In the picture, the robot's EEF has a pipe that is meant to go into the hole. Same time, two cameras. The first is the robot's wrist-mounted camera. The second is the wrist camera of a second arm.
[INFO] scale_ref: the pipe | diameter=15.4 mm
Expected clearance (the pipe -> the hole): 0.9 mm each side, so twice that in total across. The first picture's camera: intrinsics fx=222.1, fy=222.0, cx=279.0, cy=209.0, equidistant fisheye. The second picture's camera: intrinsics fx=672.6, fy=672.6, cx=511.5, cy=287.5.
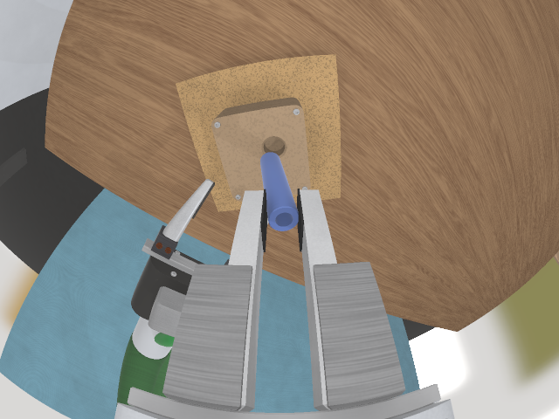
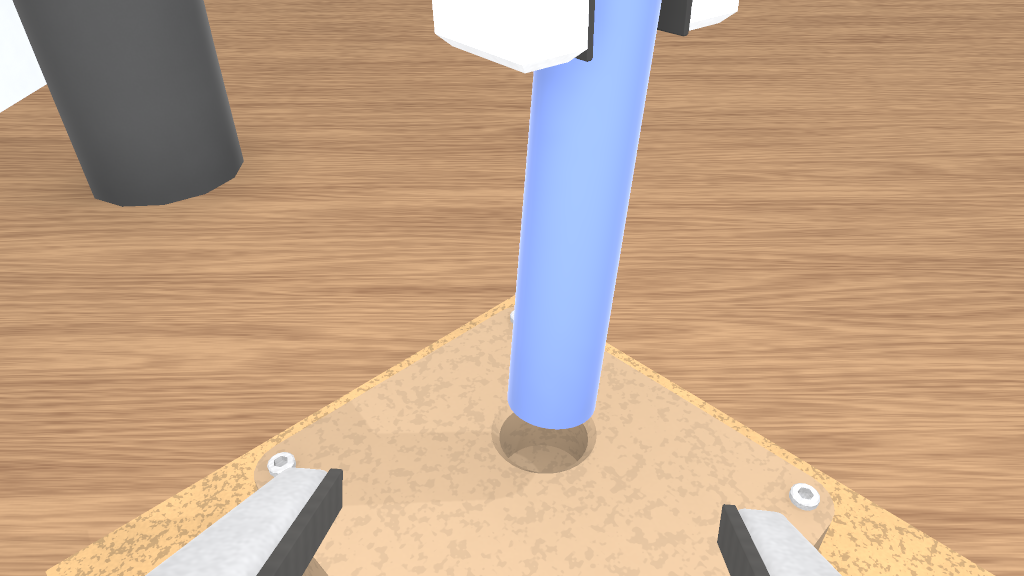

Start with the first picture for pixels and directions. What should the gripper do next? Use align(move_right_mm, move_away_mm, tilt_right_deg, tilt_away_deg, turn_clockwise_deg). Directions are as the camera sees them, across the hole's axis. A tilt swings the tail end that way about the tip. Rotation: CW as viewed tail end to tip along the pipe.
align(2.3, -5.3, -7, 4, 0)
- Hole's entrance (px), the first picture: x=274, y=148
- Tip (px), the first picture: x=270, y=161
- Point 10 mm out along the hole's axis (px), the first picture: x=273, y=153
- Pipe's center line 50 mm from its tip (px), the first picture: x=278, y=195
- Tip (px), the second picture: x=551, y=399
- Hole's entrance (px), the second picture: x=543, y=431
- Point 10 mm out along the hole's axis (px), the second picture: x=544, y=394
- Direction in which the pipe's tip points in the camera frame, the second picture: [-0.07, 0.87, 0.49]
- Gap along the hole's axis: 14.5 mm
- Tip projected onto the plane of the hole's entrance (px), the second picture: x=549, y=454
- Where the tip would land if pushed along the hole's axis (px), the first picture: x=270, y=153
